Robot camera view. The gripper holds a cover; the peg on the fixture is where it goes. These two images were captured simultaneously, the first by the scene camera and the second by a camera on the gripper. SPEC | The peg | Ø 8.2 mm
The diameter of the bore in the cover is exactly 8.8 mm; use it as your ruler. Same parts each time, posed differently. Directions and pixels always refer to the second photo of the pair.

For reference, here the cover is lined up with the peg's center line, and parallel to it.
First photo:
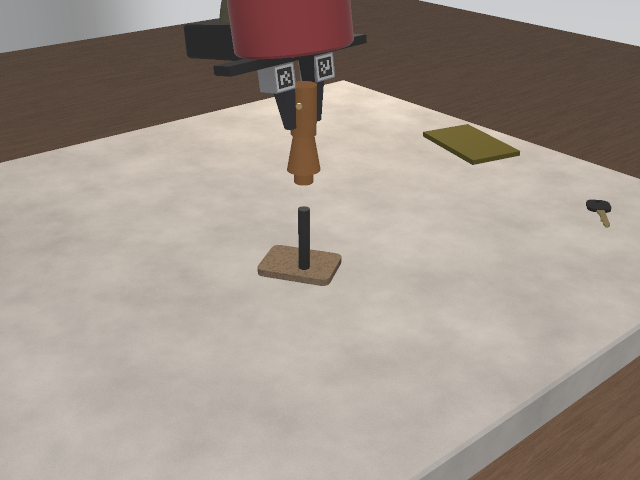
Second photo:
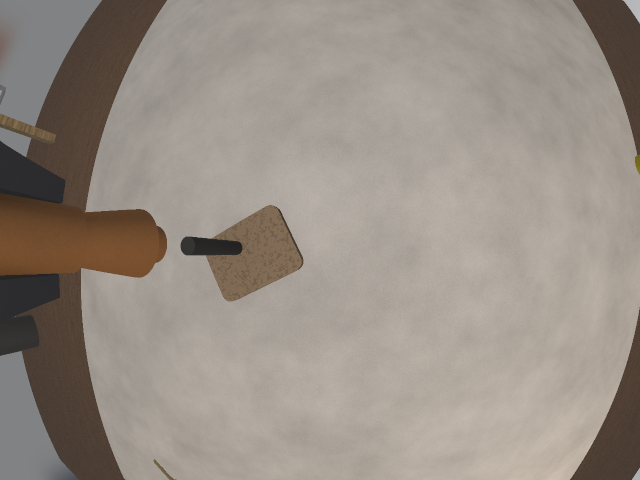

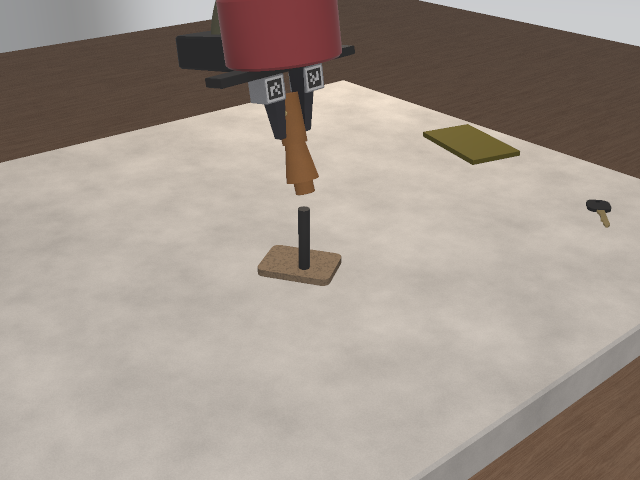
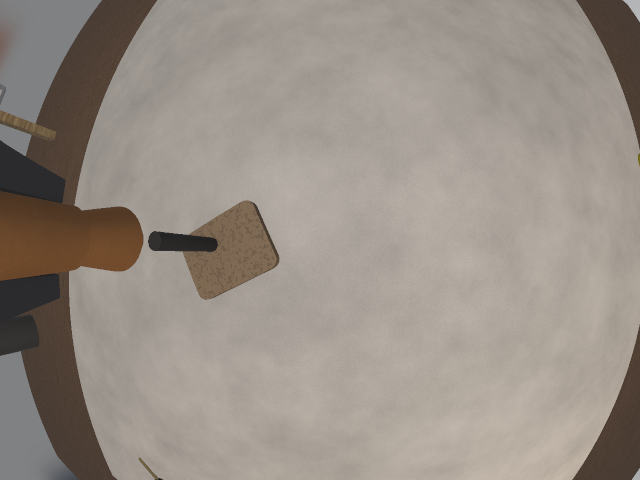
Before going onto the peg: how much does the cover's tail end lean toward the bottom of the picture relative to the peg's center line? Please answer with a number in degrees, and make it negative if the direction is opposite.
1

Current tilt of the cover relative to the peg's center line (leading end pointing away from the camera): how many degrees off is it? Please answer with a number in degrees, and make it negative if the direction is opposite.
18

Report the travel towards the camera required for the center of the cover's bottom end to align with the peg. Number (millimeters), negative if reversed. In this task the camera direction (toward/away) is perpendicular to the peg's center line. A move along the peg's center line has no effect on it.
1.6
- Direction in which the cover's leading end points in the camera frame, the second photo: [-0.17, 0.01, 0.98]

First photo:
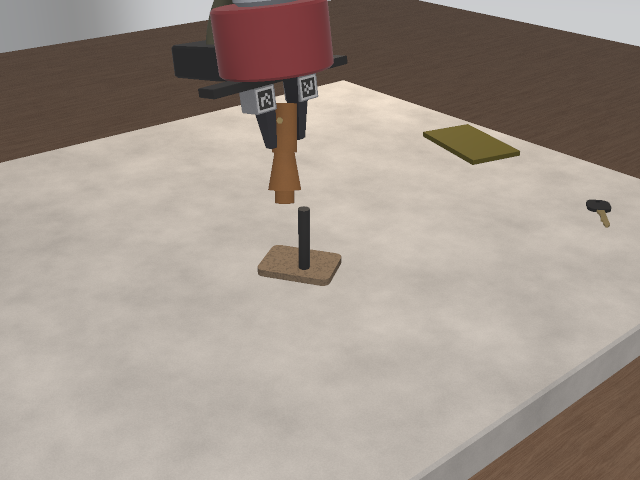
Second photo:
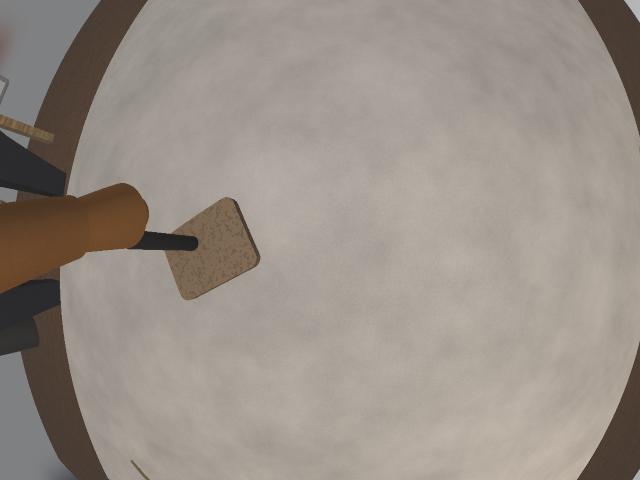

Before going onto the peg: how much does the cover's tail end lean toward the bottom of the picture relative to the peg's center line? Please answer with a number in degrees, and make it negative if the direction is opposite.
12

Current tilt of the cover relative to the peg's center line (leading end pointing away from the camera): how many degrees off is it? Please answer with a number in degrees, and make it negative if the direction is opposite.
16

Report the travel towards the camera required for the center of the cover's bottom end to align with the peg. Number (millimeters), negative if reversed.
-8.2
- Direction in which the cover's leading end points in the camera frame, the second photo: [-0.10, -0.19, 0.98]
